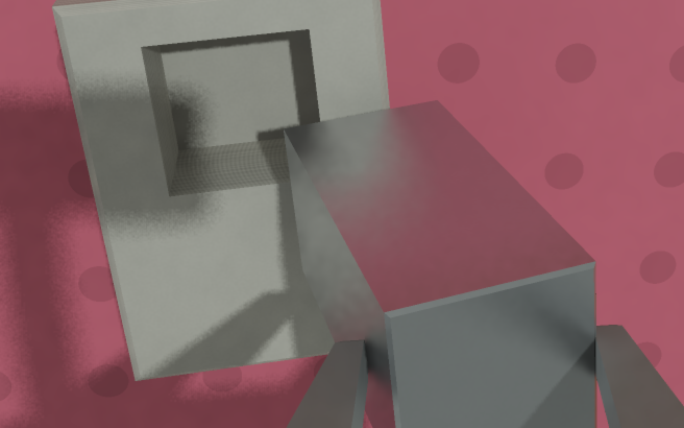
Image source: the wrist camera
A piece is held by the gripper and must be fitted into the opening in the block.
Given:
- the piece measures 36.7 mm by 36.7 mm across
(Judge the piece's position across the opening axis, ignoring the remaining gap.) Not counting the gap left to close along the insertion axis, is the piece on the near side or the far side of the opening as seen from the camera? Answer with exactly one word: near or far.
far
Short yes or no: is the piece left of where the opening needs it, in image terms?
No
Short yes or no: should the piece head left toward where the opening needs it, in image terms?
Yes
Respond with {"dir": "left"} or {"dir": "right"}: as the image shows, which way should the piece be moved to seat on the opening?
{"dir": "left"}
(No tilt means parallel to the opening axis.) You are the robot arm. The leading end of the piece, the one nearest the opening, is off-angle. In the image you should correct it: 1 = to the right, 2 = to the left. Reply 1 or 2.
1
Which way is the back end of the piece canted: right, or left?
It's canted right.
